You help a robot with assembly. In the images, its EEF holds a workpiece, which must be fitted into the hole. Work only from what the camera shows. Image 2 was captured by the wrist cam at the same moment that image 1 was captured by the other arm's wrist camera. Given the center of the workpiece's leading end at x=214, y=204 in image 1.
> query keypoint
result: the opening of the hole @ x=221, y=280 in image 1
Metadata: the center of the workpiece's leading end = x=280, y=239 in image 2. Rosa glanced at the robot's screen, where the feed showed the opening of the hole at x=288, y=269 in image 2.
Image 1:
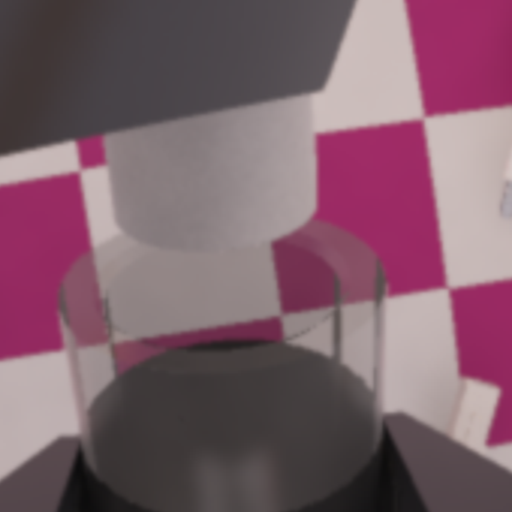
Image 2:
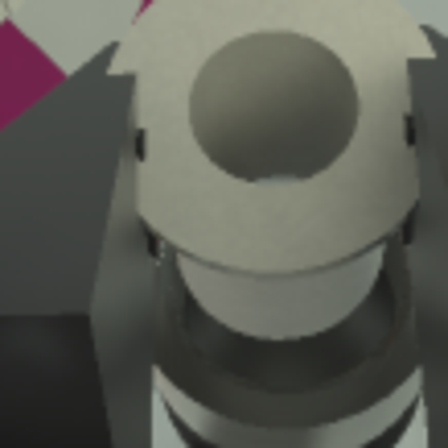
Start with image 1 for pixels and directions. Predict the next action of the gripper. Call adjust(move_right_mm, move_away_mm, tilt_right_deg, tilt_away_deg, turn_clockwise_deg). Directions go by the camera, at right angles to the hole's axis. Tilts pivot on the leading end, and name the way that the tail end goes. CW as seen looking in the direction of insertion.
adjust(0.1, -0.7, 0, 0, 0)
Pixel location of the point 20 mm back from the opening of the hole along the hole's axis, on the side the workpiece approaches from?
x=207, y=104
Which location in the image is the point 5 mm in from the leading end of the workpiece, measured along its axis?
x=211, y=160
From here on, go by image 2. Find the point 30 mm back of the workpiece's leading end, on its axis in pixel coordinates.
x=274, y=115
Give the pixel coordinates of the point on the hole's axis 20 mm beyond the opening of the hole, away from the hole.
x=285, y=201
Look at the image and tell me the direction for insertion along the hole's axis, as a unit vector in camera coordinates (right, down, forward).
[0.05, 0.56, 0.83]
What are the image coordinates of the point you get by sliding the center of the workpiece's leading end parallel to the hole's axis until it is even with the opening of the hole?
x=281, y=267
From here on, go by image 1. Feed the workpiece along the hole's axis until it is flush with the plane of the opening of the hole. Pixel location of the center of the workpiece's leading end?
x=220, y=276
